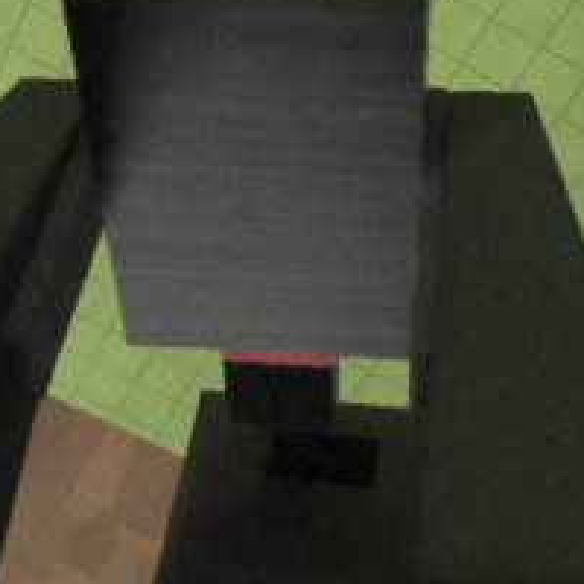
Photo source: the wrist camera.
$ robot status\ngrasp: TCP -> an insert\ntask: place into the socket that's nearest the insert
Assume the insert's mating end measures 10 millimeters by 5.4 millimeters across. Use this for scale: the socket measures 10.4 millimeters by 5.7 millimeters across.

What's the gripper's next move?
Shift the insert 0.34 cm right and 0.37 cm towards the camera. Then guide it straight in.
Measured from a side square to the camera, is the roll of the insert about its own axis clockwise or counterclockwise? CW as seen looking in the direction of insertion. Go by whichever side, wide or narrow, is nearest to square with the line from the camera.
clockwise
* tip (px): (285, 405)
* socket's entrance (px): (323, 457)
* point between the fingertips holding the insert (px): (277, 112)
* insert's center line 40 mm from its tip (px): (263, 79)
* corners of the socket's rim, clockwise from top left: (274, 429), (379, 438), (373, 487), (265, 477)
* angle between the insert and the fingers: 87°
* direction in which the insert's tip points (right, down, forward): [-0.02, 0.73, 0.68]
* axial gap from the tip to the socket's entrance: 0.38 cm
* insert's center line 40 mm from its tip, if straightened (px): (268, 79)
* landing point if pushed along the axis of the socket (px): (286, 429)
